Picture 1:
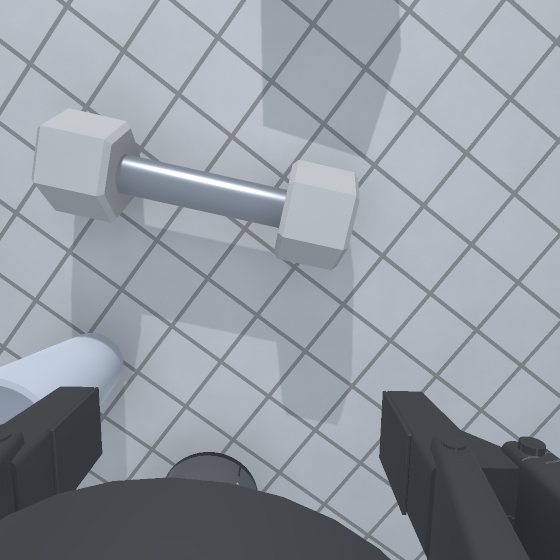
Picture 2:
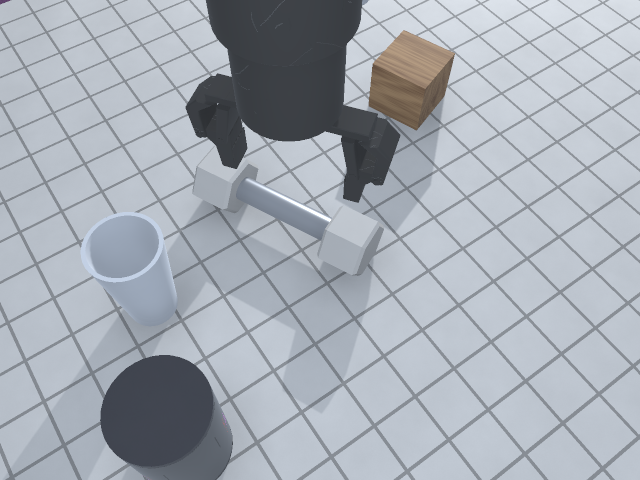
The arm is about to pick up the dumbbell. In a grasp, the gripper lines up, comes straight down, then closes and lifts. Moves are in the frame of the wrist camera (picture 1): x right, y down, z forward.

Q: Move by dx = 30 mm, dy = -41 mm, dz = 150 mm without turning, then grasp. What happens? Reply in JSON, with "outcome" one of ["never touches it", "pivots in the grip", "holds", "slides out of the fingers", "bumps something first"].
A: {"outcome": "slides out of the fingers"}

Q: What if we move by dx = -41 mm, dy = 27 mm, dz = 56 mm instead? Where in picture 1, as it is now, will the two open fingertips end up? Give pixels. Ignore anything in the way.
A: [57, 441] and [243, 444]

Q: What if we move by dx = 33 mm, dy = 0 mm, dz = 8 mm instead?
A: [229, 410] and [489, 414]

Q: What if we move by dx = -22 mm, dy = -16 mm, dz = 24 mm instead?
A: [63, 346] and [294, 349]

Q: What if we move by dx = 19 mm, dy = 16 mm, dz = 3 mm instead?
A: [176, 473] and [447, 477]
